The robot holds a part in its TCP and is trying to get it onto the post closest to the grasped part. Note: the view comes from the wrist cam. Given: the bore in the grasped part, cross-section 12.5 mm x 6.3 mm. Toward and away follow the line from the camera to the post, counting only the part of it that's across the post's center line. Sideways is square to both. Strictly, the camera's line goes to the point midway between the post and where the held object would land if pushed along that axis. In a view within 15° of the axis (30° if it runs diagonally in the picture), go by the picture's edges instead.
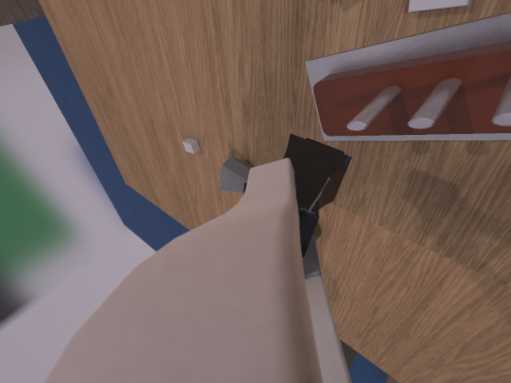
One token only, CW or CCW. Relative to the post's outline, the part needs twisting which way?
CCW
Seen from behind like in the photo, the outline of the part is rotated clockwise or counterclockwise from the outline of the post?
clockwise
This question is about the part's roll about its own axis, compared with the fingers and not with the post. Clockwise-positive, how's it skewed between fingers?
+29°
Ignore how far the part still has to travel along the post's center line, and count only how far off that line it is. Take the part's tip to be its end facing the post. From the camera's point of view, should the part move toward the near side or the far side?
Toward the near side.
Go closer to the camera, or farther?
Closer.
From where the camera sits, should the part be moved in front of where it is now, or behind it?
in front
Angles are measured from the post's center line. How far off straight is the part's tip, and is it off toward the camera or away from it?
8°, away from the camera
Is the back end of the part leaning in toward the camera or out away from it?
toward
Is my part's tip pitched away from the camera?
Yes.
